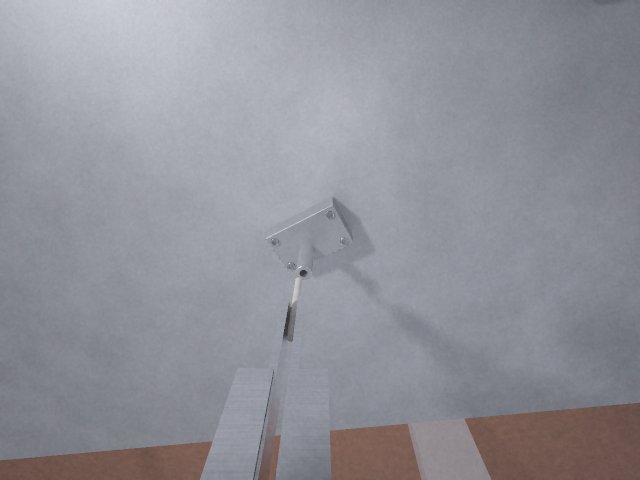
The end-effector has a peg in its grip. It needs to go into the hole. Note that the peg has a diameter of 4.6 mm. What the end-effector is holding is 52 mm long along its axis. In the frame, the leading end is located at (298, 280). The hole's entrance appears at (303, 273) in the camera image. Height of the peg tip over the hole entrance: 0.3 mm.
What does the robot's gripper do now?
Swing the peg's tail end 2° further from the camera, pivoting on its leading end. Shift the peg 2 mm to the right and 6 mm nearer to the camera. Then slide it straight in.
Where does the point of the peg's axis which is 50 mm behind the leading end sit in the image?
(291, 335)
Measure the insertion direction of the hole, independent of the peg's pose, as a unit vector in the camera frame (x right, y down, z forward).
[0.03, -0.43, 0.90]
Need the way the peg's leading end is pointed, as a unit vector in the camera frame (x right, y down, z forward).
[0.00, -0.40, 0.92]
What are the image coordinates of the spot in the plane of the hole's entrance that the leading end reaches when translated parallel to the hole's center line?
(299, 280)
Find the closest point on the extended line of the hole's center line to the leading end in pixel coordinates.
(303, 273)
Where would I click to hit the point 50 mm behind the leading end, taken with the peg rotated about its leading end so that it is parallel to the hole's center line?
(288, 337)
